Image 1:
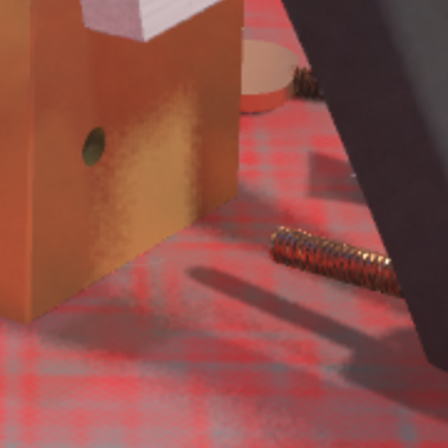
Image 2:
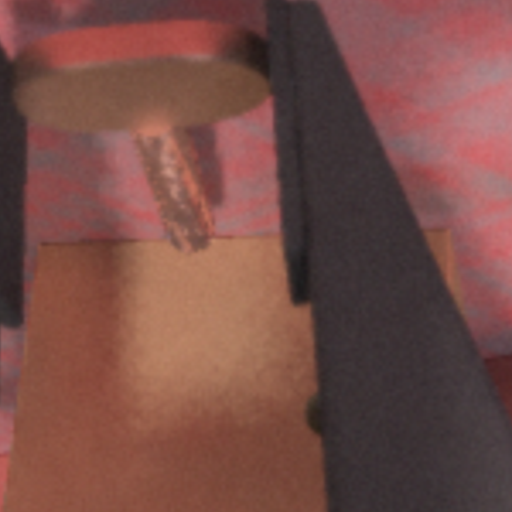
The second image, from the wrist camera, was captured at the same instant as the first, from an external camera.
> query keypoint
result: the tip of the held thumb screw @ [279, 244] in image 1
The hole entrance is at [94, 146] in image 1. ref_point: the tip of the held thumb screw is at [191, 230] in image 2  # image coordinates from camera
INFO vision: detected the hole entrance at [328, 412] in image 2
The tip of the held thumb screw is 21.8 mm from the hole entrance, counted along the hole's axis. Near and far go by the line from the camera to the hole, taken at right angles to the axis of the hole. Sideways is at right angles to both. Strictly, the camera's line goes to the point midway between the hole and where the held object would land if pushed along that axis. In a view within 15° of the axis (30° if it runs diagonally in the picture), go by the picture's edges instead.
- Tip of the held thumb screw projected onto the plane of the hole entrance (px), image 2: [231, 309]
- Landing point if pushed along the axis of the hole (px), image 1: [141, 197]
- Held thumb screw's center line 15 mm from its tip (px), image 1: [370, 270]
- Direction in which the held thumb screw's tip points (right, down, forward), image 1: [-0.70, -0.08, 0.70]
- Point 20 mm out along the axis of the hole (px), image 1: [222, 189]
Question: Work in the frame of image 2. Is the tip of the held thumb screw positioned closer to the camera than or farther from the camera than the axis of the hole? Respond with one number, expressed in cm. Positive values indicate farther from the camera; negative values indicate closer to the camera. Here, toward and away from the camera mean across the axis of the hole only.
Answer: 1.51
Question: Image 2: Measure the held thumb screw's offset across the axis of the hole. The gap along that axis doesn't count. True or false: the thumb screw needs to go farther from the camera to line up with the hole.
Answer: False
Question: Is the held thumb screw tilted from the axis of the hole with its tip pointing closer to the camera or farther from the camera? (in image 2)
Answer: Farther
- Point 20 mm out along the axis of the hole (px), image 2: [300, 346]
